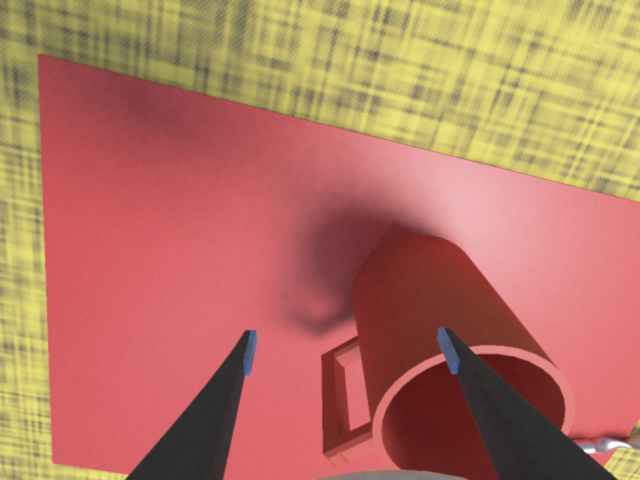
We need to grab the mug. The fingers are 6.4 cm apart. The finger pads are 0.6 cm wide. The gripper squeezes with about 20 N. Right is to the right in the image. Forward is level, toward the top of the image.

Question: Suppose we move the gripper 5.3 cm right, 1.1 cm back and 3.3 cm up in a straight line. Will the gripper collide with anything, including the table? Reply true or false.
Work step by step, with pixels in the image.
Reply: Path of the gripper's tip: [347, 334] to [534, 434]
Height above the table: 10.1 cm to 13.4 cm
Nothing is in the way.
Answer: false
